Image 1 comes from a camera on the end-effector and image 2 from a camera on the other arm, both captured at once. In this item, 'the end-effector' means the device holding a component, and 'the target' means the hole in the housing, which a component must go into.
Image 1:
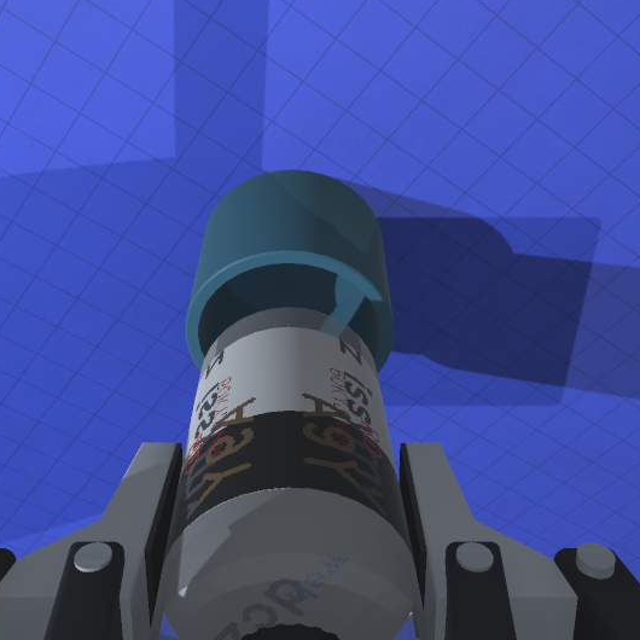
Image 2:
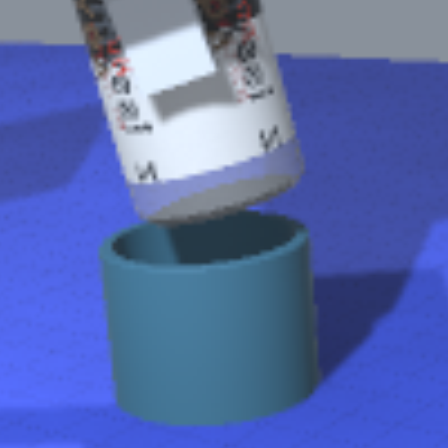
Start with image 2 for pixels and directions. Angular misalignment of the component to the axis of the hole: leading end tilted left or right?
Right

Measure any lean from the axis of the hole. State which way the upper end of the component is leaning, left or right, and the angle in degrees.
Left, 10.6 degrees

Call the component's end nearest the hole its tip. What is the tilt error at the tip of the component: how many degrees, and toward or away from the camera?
2.6° toward the camera

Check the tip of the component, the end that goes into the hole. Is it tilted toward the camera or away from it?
Toward the camera

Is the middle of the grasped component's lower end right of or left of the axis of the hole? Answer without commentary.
Right

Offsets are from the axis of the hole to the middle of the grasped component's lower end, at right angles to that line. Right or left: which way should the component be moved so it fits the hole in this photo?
left

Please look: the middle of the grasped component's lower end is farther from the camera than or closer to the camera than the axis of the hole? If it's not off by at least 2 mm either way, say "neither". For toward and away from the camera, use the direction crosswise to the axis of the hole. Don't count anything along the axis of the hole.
neither
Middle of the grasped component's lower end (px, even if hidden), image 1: x=288, y=380
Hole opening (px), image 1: x=289, y=337
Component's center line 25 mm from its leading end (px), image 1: x=289, y=464
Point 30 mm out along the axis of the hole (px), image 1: x=284, y=455
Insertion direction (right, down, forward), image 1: [0.00, -0.52, 0.85]
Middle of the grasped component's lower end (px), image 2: x=223, y=199
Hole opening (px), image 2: x=204, y=237
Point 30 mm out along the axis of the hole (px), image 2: x=191, y=91
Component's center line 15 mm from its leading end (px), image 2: x=203, y=128
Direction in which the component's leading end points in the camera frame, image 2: [0.26, 0.93, 0.25]
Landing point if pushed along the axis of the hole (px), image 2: x=226, y=236
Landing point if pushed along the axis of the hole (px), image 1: x=290, y=353

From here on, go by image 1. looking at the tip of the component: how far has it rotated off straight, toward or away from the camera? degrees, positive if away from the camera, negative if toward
+10.8°

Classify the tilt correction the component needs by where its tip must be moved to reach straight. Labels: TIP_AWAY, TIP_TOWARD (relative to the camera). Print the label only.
TIP_TOWARD
